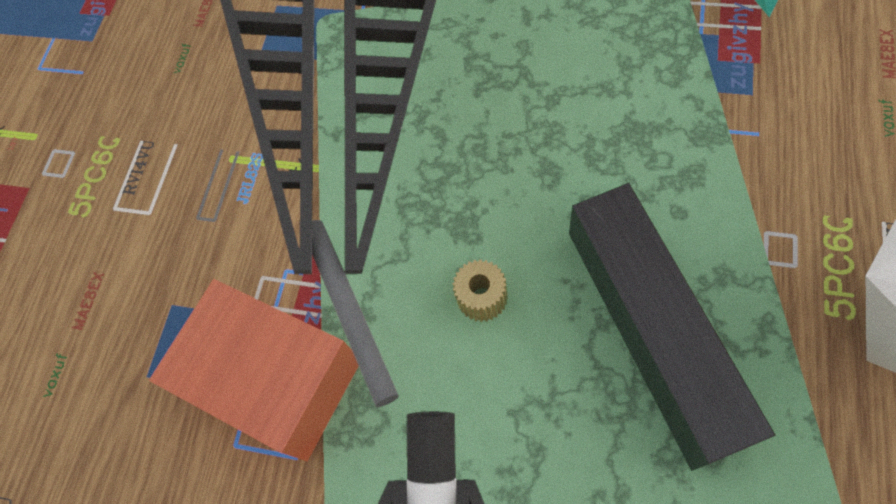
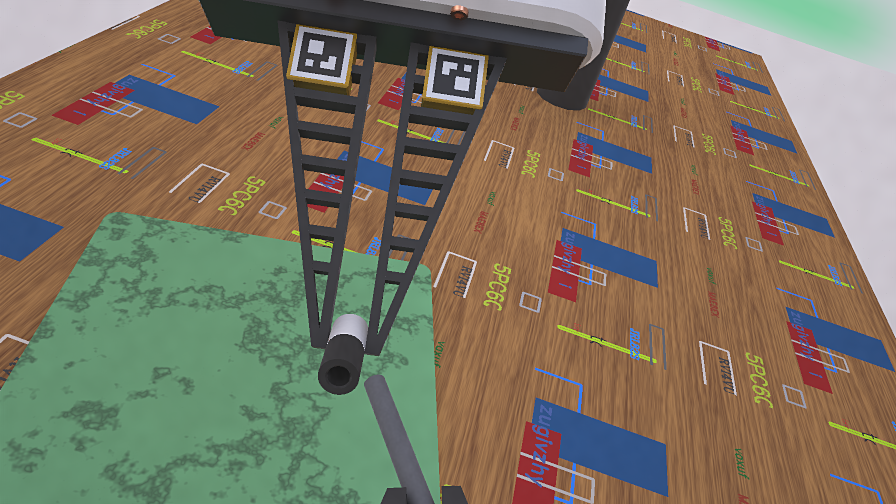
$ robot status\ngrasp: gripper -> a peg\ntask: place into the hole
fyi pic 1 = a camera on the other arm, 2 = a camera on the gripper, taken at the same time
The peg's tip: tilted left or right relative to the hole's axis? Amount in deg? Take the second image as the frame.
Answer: left, 26 deg
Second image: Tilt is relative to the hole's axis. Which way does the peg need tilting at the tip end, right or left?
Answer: Right
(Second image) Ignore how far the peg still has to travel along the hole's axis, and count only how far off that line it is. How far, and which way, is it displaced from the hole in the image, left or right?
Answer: 8.4 mm right
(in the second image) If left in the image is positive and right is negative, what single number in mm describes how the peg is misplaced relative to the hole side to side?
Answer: -8.4 mm
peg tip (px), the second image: (374, 381)
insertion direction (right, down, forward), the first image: [0.02, 0.99, -0.10]
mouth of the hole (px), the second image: (338, 377)
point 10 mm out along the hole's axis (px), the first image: (429, 364)
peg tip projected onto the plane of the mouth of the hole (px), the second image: (375, 375)
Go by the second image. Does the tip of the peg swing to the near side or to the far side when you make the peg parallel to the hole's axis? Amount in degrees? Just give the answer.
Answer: far side, 19 deg
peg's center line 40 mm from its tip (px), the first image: (318, 239)
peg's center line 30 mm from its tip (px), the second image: (418, 497)
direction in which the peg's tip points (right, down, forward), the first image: [0.42, 0.81, -0.41]
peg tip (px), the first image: (387, 401)
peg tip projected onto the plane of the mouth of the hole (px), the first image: (387, 416)
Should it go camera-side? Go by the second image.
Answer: No.
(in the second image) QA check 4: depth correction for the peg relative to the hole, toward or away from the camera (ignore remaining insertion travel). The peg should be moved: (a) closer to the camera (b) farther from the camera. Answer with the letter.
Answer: b
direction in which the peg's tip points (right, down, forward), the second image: [-0.37, -0.66, 0.66]
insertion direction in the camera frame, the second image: [-0.02, -0.36, 0.93]
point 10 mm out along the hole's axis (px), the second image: (332, 400)
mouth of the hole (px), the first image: (430, 414)
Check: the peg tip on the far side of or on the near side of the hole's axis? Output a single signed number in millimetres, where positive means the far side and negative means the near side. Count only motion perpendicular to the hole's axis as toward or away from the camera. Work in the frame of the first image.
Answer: -1.2
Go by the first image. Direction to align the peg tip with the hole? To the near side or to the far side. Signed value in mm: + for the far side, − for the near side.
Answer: 1.2
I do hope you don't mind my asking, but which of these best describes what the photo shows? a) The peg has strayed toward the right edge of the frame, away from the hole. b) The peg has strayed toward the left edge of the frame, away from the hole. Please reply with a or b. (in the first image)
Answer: b
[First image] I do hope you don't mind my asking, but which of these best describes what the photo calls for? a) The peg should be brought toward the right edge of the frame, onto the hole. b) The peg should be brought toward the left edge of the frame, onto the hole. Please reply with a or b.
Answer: a
